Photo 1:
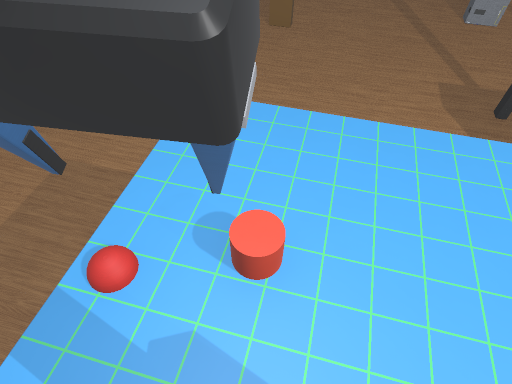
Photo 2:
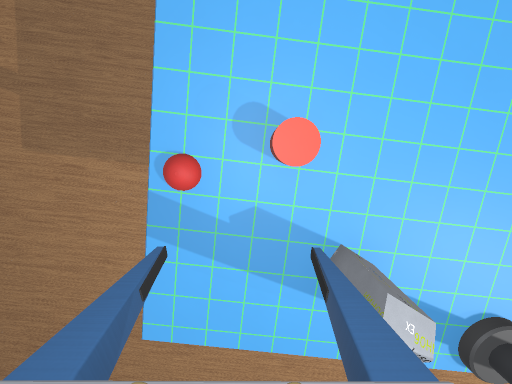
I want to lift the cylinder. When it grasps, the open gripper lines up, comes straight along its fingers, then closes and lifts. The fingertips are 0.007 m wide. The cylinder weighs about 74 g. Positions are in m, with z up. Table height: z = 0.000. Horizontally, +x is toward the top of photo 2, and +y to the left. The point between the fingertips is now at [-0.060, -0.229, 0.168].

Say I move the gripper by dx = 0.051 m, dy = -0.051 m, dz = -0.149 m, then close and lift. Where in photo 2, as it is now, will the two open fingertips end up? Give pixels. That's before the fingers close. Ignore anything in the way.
[259, 152] and [325, 153]

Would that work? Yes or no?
Yes

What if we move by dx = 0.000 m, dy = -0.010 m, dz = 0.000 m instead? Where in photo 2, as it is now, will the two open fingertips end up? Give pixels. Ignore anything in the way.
[185, 250] and [329, 251]

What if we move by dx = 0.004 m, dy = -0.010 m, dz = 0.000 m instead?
[184, 244] and [329, 244]
